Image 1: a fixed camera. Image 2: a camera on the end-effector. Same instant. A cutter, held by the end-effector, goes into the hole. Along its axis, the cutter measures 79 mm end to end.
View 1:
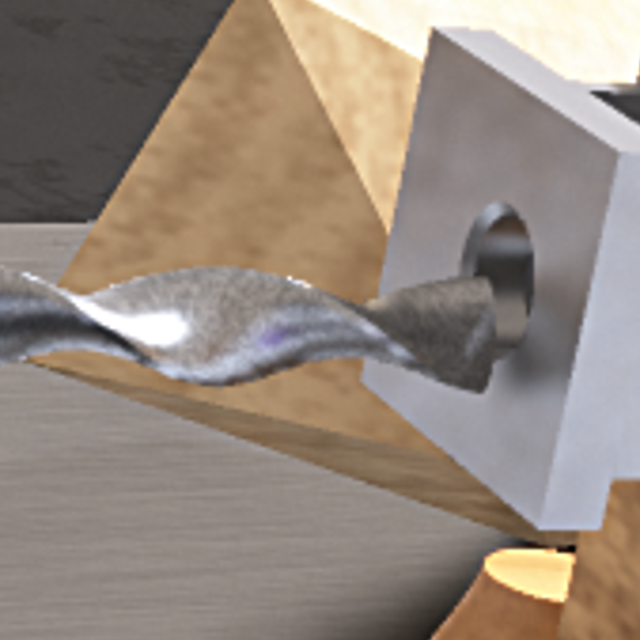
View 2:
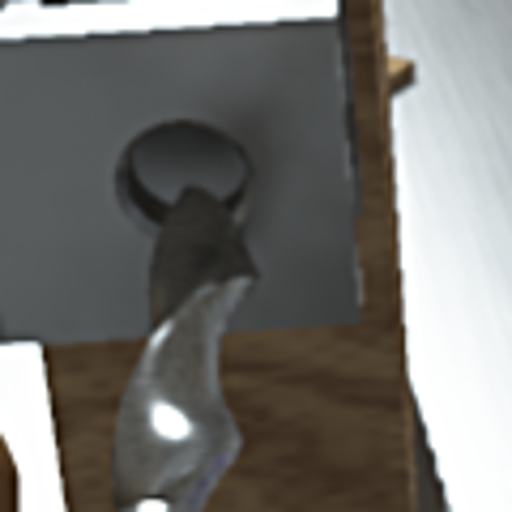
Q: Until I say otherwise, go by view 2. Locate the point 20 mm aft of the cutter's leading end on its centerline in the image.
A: [191, 354]

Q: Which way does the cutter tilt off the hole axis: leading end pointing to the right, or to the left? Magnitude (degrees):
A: 0°

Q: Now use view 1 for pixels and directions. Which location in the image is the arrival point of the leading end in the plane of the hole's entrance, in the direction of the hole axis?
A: [498, 335]

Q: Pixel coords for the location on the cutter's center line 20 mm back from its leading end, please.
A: [254, 328]

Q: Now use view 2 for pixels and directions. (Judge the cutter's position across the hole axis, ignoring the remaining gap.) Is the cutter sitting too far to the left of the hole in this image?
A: No

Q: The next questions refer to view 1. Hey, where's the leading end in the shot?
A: [482, 334]

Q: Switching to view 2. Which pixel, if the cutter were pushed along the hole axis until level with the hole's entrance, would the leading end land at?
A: [213, 219]

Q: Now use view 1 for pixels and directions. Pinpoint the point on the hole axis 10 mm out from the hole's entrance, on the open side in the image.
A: [383, 278]

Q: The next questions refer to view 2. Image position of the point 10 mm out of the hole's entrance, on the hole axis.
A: [174, 241]

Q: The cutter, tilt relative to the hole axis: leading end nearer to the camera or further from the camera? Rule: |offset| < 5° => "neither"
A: neither

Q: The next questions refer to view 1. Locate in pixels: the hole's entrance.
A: [496, 281]

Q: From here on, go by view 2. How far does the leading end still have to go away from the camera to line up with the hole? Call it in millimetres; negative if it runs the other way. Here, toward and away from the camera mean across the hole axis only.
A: -3.1

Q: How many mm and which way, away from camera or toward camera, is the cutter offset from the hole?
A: 3.1 mm away from the camera.

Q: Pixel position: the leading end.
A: [212, 227]

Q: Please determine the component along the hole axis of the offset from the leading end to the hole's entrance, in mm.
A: 1.4

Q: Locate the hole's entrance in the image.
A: [185, 183]
